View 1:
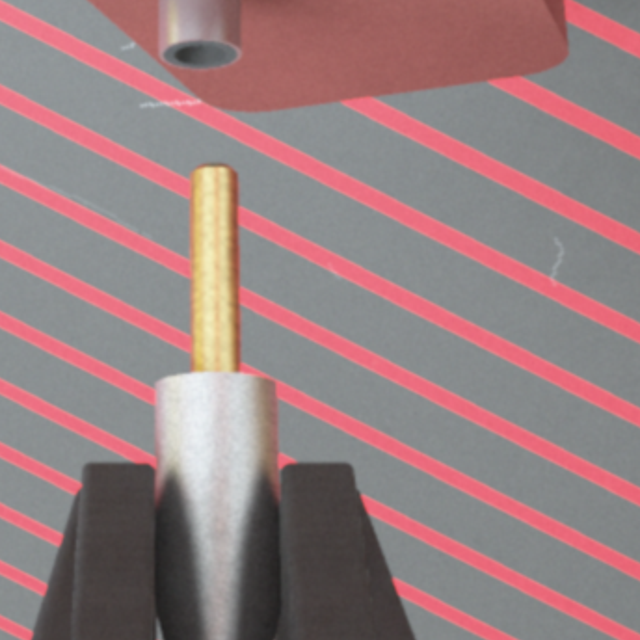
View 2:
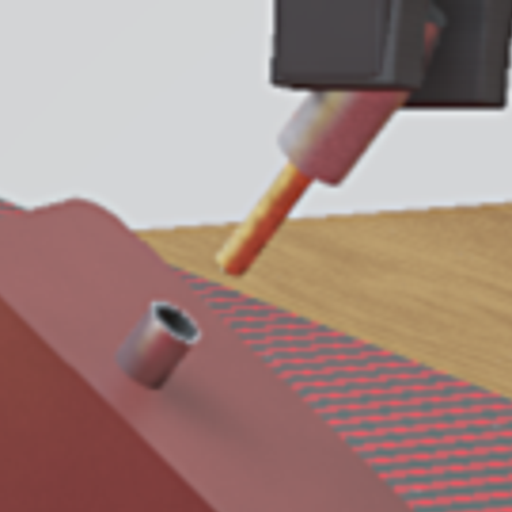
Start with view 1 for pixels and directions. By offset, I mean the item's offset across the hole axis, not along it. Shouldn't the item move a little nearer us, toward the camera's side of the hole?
Yes

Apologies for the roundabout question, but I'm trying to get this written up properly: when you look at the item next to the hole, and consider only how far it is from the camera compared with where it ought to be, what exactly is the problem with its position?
It's too far from the camera

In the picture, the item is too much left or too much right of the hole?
Too much right

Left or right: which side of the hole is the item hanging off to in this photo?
right

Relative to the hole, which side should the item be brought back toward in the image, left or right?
Left
